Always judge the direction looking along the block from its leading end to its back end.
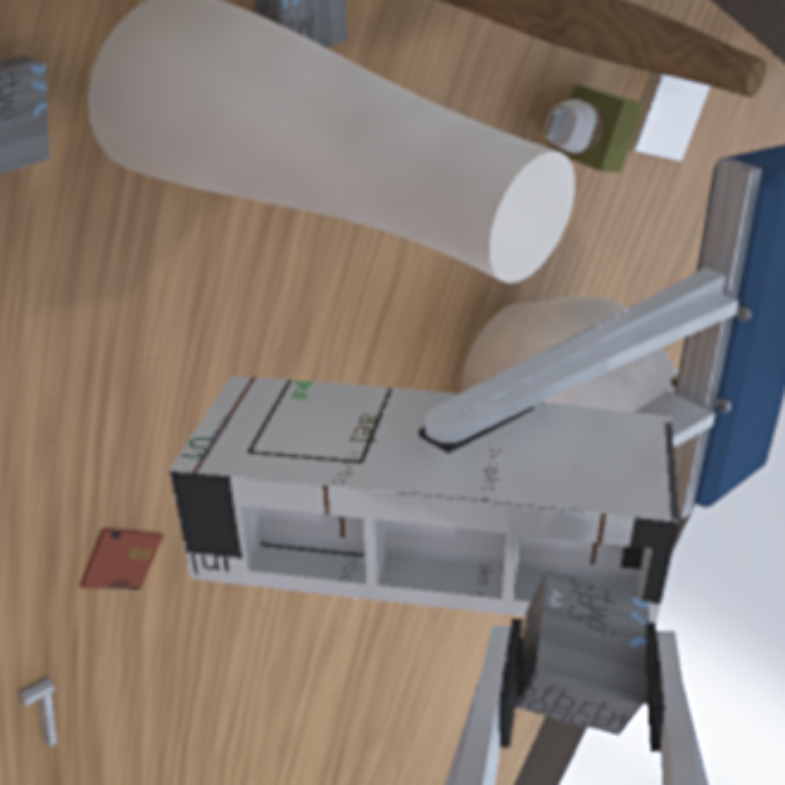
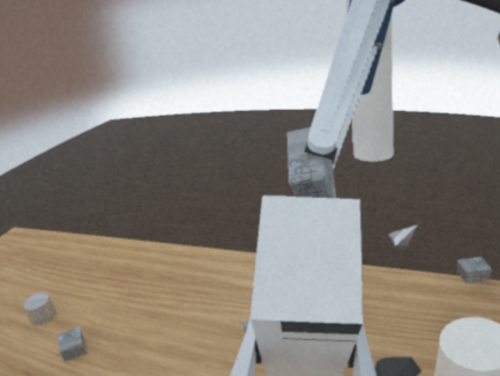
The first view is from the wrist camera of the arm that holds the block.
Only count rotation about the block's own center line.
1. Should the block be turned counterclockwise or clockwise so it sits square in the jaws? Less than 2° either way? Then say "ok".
clockwise
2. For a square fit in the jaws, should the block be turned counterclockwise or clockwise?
clockwise
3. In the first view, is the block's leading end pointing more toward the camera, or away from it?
away
